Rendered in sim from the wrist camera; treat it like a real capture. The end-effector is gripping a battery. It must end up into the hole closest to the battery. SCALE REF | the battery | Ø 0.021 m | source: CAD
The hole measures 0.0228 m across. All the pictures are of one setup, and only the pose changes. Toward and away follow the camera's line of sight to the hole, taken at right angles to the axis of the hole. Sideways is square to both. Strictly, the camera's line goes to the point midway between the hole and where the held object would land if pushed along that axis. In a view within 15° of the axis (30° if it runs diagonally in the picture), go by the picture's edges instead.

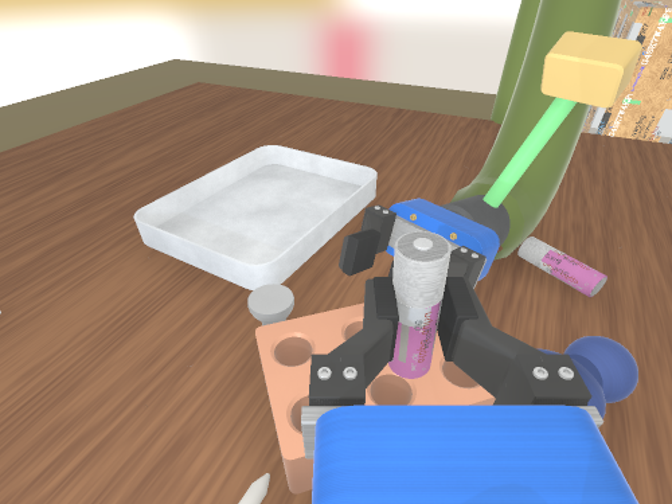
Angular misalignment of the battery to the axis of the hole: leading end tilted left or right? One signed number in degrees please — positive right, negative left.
3
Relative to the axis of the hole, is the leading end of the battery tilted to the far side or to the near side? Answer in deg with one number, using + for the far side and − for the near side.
1
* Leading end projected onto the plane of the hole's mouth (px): (403, 390)

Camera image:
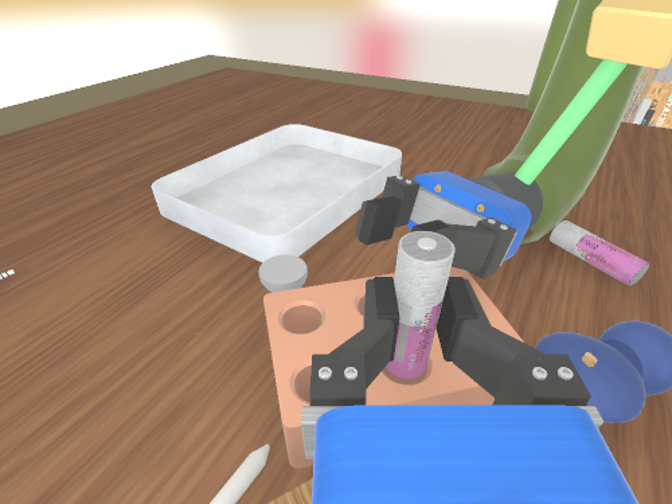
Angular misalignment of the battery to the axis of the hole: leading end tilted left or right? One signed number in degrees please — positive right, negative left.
0
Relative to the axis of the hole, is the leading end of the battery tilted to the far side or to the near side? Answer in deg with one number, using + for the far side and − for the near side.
0
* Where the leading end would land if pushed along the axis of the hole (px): (405, 362)

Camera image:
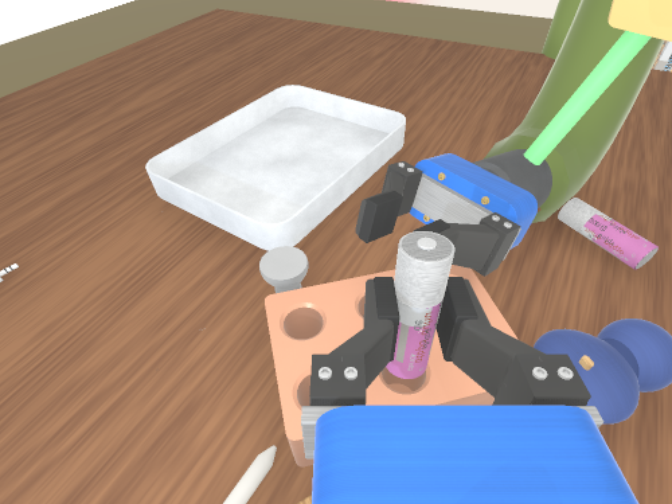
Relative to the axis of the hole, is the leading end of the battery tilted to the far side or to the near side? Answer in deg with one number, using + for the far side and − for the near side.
-8
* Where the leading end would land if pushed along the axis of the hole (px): (404, 369)

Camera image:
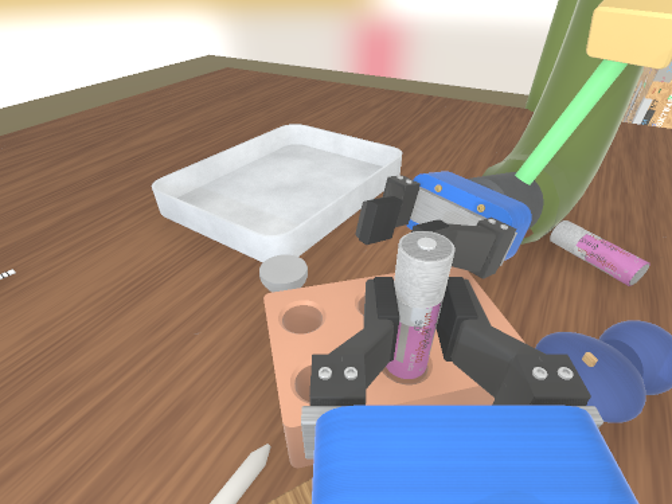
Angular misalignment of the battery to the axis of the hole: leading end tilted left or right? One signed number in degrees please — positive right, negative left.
0
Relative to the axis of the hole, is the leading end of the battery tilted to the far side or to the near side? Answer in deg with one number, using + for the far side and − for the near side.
0
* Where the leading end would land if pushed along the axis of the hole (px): (405, 362)

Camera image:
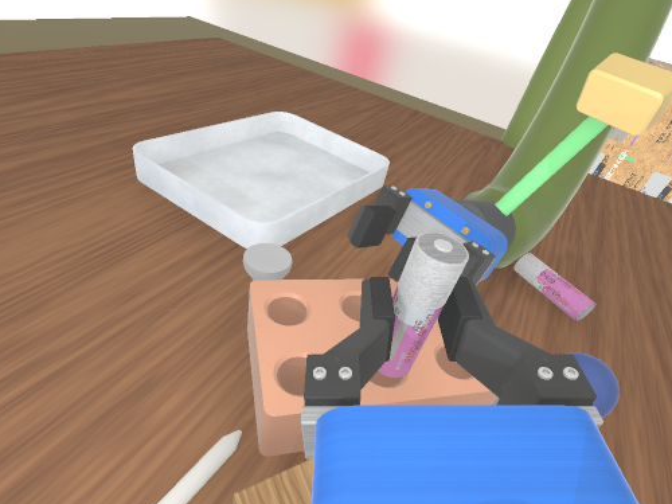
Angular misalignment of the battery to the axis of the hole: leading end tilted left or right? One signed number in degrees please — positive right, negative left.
0
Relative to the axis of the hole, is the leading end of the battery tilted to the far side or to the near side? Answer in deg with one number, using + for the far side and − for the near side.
0
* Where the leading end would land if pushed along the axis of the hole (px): (384, 372)
